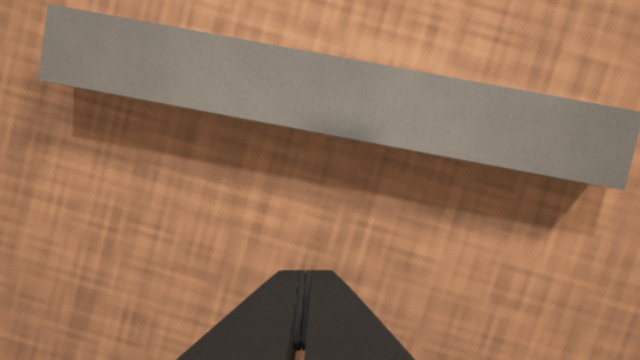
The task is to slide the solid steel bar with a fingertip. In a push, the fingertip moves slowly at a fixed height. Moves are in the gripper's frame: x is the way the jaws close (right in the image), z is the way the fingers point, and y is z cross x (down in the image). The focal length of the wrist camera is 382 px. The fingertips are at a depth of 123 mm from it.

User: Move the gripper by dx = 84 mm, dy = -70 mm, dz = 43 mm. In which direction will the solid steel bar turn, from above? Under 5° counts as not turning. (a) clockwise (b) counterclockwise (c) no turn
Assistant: b
